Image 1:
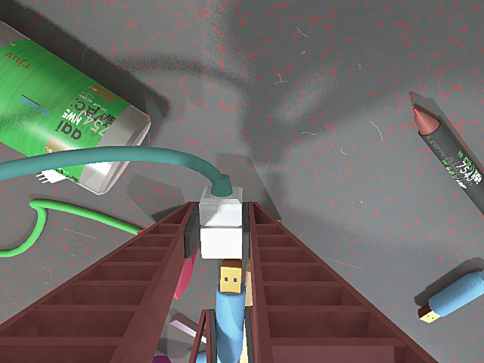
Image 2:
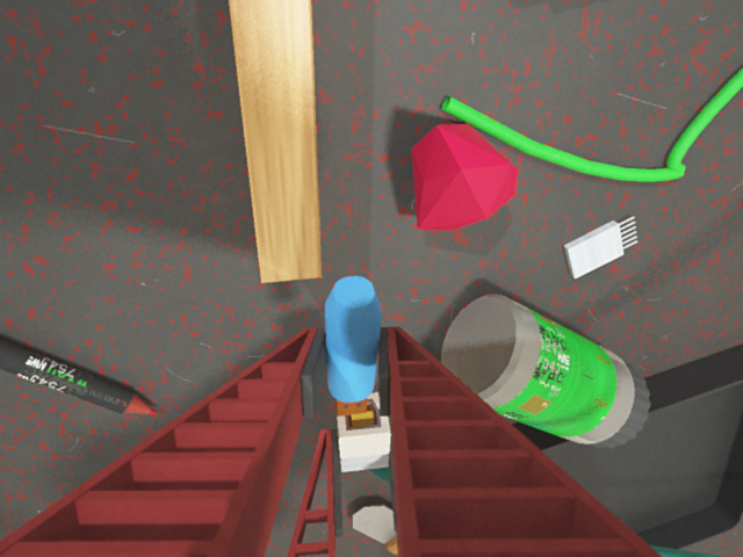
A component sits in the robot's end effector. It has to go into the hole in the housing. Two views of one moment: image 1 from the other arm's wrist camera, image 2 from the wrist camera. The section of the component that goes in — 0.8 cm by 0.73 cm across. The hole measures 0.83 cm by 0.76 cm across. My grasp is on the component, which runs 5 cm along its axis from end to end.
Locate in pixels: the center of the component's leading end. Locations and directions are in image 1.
(232, 261)
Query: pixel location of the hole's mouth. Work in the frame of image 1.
(223, 248)
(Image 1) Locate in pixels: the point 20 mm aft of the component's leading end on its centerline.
(230, 303)
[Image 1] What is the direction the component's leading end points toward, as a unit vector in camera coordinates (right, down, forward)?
[0.04, -0.95, -0.32]
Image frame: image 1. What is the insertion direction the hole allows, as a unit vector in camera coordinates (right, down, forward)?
[0.00, -0.92, -0.39]
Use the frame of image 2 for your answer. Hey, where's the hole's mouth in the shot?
(362, 414)
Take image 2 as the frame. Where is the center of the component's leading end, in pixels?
(350, 403)
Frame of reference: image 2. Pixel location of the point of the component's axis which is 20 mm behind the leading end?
(351, 366)
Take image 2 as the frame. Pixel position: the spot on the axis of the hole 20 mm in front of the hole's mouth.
(361, 376)
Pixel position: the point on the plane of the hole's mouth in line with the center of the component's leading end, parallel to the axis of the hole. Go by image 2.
(350, 414)
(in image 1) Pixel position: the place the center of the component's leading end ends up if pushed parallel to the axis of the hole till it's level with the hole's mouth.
(232, 248)
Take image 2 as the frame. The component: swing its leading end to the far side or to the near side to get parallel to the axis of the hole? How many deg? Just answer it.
4° to the near side
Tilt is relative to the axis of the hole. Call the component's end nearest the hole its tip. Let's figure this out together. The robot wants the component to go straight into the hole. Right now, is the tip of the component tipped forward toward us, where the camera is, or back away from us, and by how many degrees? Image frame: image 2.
Back away from us, 4 degrees.
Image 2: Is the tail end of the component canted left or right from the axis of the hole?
Right
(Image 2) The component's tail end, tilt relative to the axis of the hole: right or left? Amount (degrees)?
2° right
